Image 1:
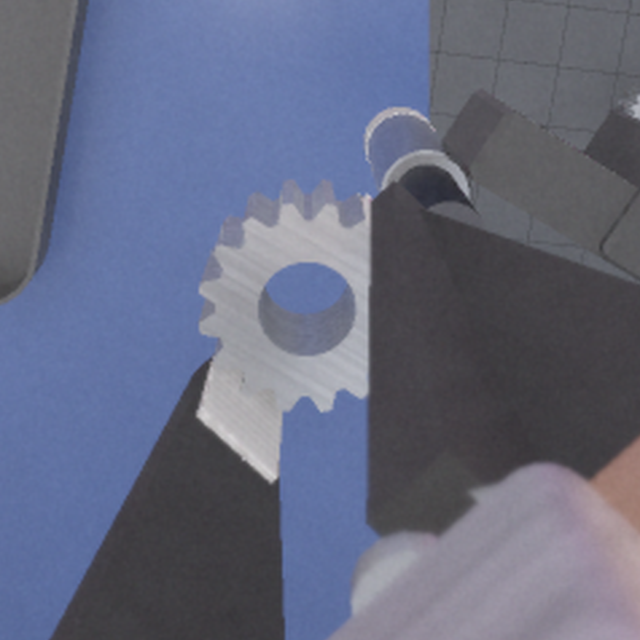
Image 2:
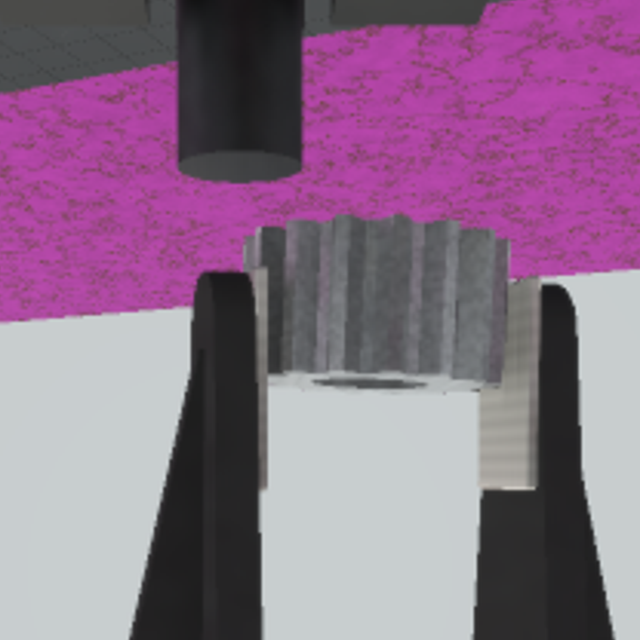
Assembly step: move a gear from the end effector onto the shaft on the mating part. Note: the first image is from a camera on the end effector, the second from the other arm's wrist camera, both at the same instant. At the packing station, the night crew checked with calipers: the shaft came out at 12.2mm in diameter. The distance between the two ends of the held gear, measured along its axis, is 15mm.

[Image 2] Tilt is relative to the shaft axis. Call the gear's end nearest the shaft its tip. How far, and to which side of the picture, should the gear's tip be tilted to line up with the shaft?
2° to the left
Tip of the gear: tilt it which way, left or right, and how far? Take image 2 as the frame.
2° to the left
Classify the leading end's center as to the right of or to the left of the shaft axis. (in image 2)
Right
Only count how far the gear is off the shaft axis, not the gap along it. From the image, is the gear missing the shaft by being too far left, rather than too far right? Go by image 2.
No
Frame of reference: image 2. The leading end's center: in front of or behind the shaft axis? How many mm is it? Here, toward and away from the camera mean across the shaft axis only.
Behind, 17.7 mm
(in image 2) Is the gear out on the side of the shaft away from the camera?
Yes
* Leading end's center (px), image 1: (305, 272)
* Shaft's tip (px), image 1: (449, 239)
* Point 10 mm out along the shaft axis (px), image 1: (459, 261)
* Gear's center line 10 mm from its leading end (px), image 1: (306, 295)
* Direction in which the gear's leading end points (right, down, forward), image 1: [-0.03, -0.12, 0.99]
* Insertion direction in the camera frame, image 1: [0.00, -0.15, 0.99]
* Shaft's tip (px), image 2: (240, 167)
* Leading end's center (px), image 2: (375, 244)
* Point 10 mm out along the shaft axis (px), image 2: (240, 273)
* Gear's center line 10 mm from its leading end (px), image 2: (371, 335)
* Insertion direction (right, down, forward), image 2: [0.00, -1.00, -0.08]
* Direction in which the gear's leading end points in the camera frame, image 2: [0.04, -1.00, -0.08]
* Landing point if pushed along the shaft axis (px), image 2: (376, 206)
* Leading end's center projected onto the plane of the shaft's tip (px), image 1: (305, 263)
